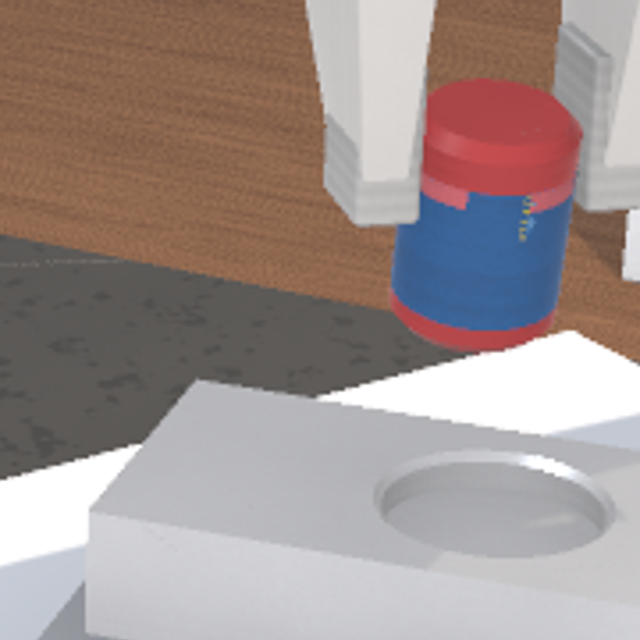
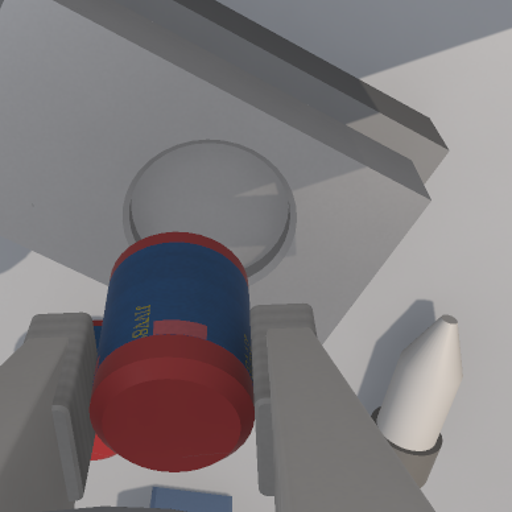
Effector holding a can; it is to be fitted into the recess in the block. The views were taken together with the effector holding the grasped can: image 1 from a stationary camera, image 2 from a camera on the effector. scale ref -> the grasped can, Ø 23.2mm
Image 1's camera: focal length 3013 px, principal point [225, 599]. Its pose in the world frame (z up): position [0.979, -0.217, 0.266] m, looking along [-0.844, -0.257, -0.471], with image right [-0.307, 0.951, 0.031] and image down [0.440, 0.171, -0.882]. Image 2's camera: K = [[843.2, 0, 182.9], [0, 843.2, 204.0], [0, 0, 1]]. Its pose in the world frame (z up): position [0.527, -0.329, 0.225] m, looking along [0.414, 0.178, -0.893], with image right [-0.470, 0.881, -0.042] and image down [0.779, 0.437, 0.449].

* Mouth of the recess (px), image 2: [209, 220]
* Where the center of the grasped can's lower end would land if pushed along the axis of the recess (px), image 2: [185, 206]
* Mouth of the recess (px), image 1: [494, 502]
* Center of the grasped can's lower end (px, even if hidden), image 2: [179, 279]
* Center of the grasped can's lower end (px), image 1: [470, 317]
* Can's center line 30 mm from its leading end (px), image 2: [171, 417]
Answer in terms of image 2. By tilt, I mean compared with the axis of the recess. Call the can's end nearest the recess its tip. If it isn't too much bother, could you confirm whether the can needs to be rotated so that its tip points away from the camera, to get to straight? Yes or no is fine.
Yes
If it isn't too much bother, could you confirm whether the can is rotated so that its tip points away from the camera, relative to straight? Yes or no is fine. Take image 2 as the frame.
No
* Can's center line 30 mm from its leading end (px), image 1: [496, 123]
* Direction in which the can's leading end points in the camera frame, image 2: [0.03, -0.57, 0.82]
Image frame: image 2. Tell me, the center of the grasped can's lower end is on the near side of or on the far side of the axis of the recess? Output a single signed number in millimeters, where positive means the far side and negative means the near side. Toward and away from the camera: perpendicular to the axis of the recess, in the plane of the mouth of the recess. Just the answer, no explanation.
-2.8
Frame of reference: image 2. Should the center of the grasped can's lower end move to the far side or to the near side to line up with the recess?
Far side
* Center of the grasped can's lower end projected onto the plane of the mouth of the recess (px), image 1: [457, 494]
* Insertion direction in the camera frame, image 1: [-0.03, 0.88, 0.47]
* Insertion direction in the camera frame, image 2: [0.04, -0.45, 0.89]
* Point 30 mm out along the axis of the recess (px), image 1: [510, 307]
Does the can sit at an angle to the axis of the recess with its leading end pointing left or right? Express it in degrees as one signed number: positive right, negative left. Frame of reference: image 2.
-1
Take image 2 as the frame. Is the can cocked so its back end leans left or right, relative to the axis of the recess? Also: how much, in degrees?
Right, 1 degree
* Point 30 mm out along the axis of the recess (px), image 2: [206, 303]
